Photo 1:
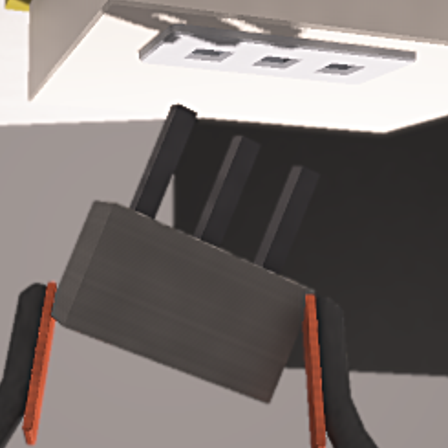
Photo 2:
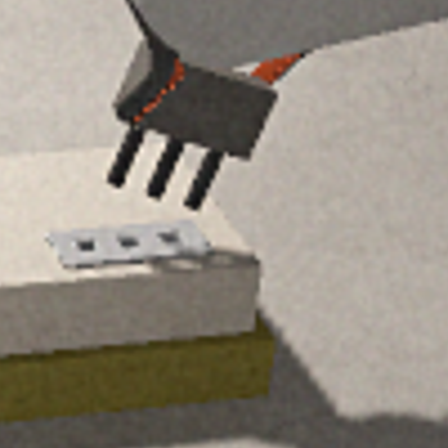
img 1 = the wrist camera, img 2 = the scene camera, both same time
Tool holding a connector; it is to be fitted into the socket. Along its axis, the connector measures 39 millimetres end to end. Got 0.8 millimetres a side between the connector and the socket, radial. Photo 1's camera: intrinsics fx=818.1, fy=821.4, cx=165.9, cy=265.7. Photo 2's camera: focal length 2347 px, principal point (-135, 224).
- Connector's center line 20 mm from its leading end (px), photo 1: (201, 253)
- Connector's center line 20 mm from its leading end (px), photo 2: (182, 129)
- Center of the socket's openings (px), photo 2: (130, 241)
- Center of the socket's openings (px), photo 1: (276, 62)
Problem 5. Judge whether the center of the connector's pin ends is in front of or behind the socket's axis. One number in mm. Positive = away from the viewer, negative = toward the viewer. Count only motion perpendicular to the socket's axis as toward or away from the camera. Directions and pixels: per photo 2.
2.0
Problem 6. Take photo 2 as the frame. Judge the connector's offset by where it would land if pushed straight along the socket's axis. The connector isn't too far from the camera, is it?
Yes, it is.
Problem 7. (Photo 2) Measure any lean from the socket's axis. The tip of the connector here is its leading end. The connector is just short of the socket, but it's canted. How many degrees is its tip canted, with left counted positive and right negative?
+17°
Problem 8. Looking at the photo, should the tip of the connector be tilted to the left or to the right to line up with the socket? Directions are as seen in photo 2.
To the right.
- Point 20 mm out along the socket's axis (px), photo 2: (137, 175)
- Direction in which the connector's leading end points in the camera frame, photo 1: [0.38, -0.92, 0.03]
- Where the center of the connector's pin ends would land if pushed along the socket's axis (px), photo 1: (248, 59)
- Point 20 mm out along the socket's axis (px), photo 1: (274, 183)
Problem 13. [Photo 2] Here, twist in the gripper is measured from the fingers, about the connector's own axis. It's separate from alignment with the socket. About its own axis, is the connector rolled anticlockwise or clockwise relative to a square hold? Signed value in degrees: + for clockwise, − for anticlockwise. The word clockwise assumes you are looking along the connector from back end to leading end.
21
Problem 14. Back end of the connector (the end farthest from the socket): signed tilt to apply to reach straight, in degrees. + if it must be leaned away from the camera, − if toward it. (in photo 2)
-13°
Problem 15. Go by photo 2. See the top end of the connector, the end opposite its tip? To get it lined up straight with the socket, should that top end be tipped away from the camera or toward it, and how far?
Toward the camera, 13 degrees.
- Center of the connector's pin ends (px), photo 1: (247, 140)
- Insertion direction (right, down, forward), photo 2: [-0.04, 0.87, 0.48]
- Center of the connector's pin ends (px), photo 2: (152, 196)
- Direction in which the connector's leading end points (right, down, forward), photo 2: [-0.36, 0.88, 0.30]
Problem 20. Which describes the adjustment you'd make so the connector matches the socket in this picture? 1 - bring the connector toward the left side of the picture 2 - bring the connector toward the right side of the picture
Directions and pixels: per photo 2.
1
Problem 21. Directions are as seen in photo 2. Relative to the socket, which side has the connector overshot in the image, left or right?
Right
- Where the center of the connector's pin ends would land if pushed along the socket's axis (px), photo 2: (147, 239)
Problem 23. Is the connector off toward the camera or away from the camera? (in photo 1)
toward the camera
